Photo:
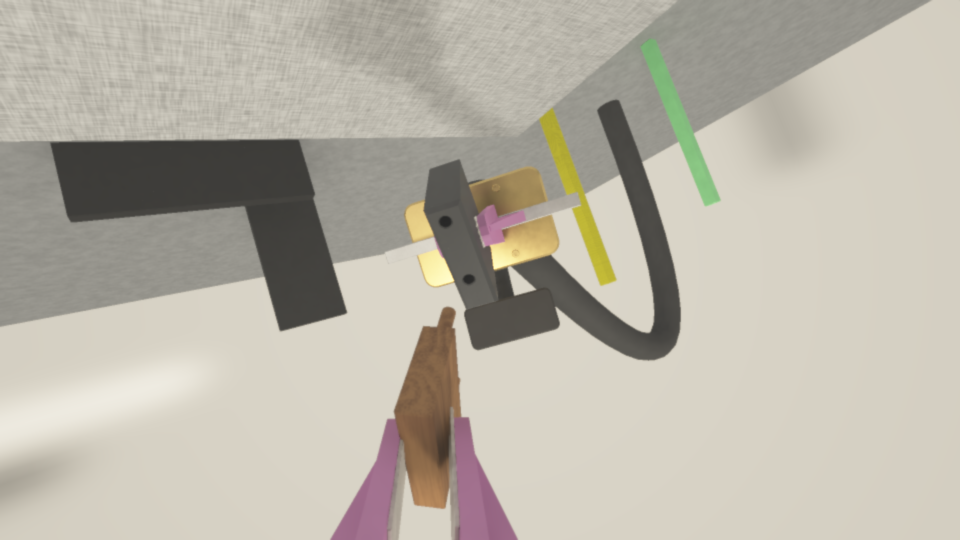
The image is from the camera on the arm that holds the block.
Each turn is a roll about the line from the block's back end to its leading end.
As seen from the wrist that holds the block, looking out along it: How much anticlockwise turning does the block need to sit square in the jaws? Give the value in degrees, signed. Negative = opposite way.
-5
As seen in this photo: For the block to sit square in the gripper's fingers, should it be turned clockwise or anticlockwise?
Clockwise
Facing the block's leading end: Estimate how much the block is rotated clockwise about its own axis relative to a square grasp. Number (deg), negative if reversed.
+5
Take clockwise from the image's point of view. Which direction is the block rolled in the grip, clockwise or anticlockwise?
Anticlockwise
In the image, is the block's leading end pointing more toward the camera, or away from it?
Away
